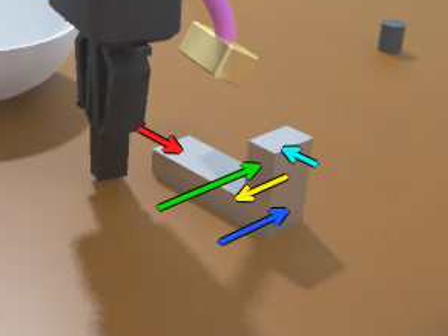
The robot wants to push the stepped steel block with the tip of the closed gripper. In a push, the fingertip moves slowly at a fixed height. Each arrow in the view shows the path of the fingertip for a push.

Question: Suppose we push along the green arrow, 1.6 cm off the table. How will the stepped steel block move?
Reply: It slides, and turns clockwise by about 45° (seen from above).
